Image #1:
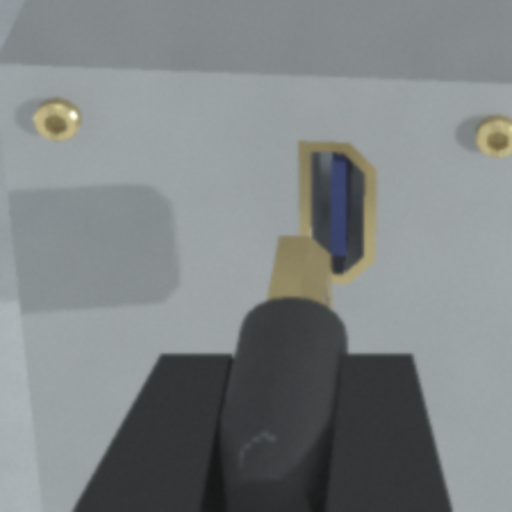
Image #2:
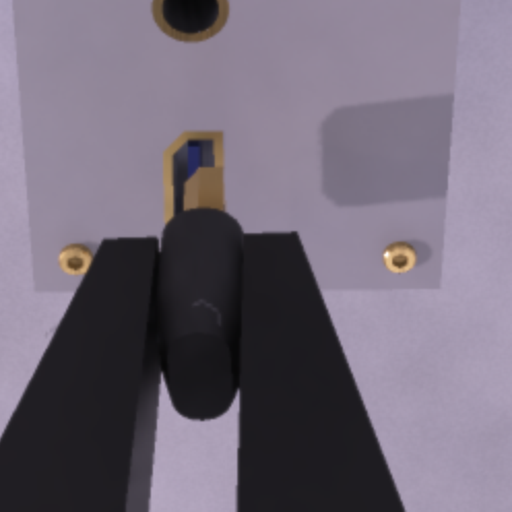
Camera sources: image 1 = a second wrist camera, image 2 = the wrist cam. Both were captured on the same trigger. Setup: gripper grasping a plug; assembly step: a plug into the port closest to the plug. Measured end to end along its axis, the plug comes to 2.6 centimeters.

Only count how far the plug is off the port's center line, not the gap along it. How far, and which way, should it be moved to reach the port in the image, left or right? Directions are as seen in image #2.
2 mm left
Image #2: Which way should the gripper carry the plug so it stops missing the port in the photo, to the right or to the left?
It should carry it to the left.
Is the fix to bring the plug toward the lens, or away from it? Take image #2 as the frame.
Away from the lens, 3 mm.
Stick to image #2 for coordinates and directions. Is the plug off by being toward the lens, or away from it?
Toward the lens, 3 mm.
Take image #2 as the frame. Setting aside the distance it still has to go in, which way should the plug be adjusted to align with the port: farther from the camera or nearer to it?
Farther
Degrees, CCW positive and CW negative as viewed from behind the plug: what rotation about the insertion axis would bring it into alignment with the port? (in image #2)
-2°
